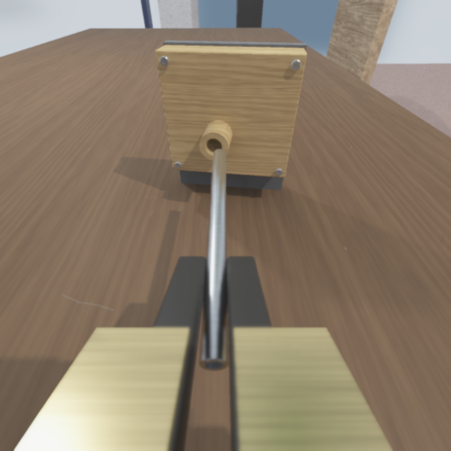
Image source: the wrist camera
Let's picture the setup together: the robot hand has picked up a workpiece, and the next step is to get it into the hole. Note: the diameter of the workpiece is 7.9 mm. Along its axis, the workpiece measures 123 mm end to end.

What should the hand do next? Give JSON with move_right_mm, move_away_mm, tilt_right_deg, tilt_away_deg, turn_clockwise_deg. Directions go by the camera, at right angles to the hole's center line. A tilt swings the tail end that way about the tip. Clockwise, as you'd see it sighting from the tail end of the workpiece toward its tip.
{"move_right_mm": -5.0, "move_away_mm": 4.9, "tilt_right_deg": -7, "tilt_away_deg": 3, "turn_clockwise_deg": 0}
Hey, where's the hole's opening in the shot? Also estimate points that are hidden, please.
[213, 147]
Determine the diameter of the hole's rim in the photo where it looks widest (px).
16
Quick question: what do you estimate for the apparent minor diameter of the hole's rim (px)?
14
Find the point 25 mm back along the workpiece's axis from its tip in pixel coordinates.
[218, 176]
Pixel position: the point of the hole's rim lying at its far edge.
[211, 153]
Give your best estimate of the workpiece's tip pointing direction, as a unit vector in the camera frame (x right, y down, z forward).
[0.00, -0.66, 0.75]
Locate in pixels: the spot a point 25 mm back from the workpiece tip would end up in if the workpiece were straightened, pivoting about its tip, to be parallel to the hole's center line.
[212, 176]
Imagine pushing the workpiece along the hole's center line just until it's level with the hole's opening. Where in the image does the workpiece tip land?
[223, 143]
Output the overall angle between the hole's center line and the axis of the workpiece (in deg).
8
